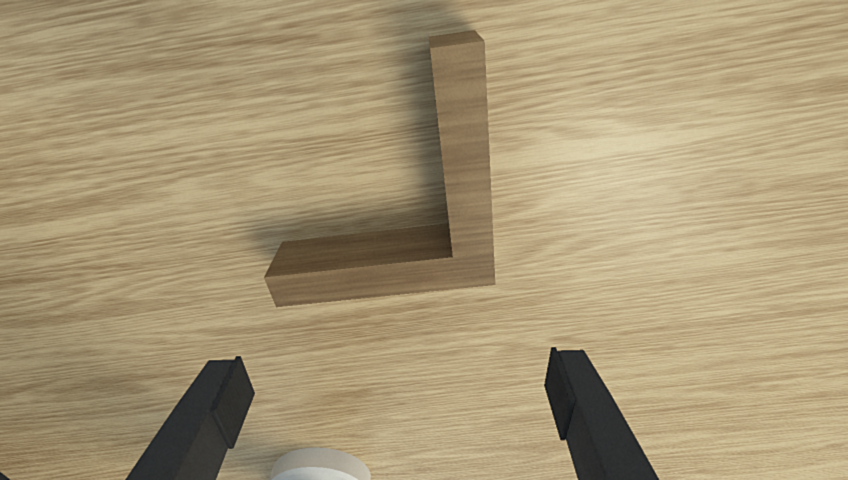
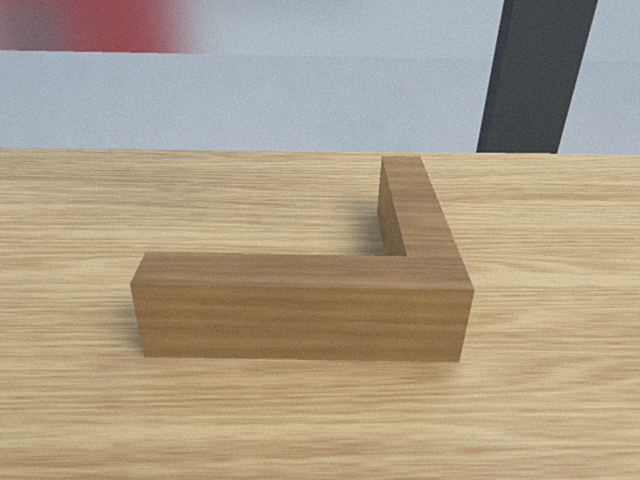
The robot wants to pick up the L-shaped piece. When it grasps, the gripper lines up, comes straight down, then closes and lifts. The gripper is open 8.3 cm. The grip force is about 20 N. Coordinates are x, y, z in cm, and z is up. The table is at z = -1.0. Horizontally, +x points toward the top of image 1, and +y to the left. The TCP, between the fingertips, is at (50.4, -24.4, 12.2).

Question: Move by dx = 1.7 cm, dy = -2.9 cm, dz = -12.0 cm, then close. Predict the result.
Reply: It's held firmly, and lifts cleanly.

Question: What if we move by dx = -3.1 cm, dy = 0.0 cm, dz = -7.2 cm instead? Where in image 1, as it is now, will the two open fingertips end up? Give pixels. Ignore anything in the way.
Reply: (317, 292) and (496, 287)

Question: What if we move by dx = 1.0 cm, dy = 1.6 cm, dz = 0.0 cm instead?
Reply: (181, 350) and (493, 341)

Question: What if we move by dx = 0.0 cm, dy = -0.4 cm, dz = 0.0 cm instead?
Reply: (262, 374) and (561, 366)

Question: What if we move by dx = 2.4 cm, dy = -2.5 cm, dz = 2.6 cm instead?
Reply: (302, 398) and (727, 386)

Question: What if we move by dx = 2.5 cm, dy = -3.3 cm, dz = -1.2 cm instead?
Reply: (363, 274) and (670, 265)

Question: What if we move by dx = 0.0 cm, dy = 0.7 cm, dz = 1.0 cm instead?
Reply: (207, 404) and (528, 396)

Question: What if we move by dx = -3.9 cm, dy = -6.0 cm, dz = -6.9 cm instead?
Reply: (445, 310) and (623, 305)
